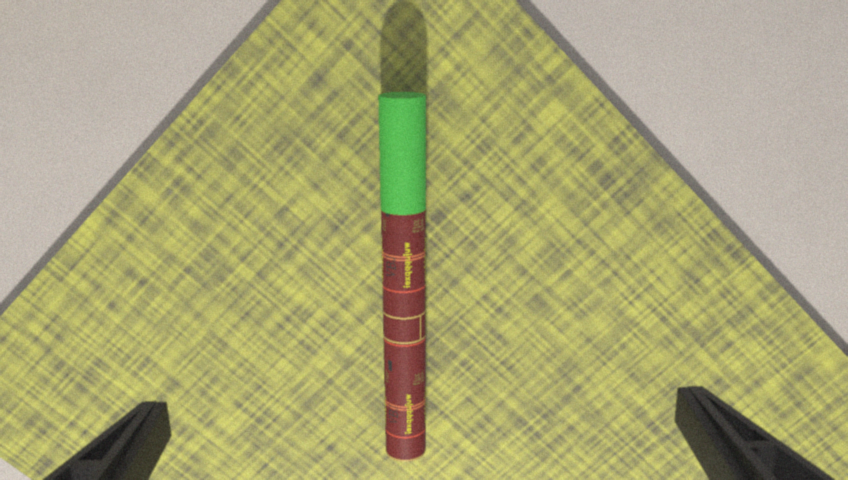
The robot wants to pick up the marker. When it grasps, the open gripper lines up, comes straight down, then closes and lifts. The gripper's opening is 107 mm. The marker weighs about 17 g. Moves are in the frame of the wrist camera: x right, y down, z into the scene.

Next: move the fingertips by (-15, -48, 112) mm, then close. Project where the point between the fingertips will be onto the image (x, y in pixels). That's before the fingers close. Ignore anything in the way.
(382, 207)

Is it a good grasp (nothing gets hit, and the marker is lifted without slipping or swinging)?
Yes.
